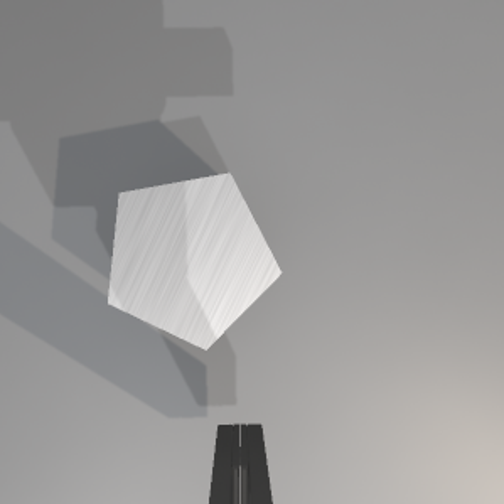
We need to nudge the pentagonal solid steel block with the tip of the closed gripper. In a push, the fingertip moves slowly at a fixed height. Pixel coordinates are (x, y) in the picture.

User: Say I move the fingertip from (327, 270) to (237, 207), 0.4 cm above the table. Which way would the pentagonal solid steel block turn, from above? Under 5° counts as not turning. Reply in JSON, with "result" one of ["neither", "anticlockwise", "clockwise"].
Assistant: {"result": "anticlockwise"}
